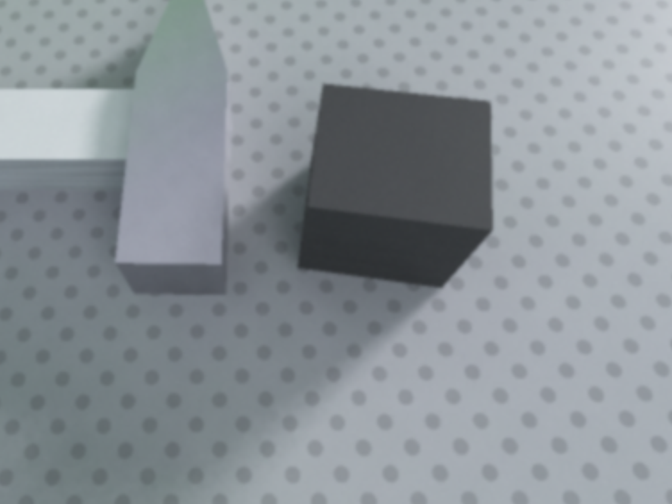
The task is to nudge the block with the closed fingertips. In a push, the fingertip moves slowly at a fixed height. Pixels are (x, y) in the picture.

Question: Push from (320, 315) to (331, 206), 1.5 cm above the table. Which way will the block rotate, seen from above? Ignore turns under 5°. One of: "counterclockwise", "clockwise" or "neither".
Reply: clockwise
